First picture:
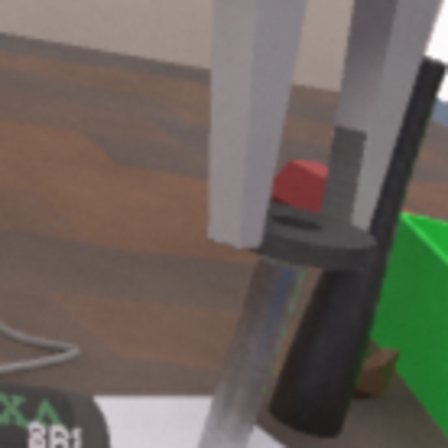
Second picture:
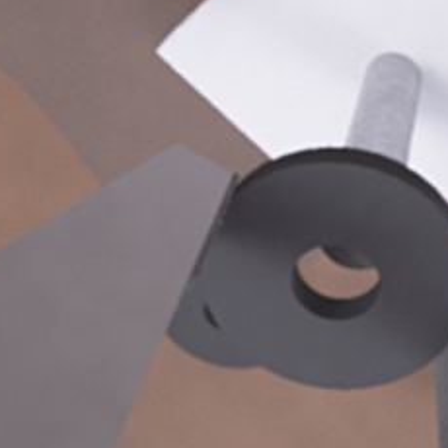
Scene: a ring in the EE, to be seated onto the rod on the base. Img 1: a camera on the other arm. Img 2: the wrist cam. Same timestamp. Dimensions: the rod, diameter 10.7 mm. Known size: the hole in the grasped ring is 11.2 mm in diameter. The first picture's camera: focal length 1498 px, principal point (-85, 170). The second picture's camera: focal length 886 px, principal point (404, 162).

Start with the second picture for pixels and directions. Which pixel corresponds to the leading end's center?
(339, 262)
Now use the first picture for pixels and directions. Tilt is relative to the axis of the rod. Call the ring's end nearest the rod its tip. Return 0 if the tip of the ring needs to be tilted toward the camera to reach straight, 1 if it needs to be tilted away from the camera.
1
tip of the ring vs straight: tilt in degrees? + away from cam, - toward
-2°
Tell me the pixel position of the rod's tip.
(282, 261)
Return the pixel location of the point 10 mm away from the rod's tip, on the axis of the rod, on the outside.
(296, 219)
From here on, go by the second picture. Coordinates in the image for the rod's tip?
(356, 238)
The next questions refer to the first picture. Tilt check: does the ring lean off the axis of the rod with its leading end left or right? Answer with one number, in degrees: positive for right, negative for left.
5
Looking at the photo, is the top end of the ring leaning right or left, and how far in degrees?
Left, 5°
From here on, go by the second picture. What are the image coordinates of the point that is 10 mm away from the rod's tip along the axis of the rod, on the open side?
(345, 285)
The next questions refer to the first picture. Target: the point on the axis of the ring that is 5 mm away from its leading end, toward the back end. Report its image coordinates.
(296, 223)
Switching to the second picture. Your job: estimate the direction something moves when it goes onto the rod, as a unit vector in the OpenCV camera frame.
[0.09, -0.51, 0.86]
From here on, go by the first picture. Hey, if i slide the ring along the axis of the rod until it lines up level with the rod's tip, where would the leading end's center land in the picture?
(285, 264)
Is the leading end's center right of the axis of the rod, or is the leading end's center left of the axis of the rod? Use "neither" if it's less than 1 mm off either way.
neither
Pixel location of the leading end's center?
(291, 245)
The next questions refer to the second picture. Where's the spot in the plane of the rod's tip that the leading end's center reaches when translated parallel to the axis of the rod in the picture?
(344, 241)
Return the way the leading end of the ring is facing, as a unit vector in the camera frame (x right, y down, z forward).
[0.05, -0.44, 0.90]
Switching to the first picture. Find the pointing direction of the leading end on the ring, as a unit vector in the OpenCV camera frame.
[-0.17, 0.96, 0.22]
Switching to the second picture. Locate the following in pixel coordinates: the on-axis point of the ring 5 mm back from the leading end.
(335, 283)
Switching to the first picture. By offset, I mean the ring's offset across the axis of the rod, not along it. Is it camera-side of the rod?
Yes.
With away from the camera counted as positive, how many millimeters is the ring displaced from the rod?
-1.6 mm
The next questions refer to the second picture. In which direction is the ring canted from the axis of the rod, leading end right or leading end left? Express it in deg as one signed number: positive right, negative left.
-1
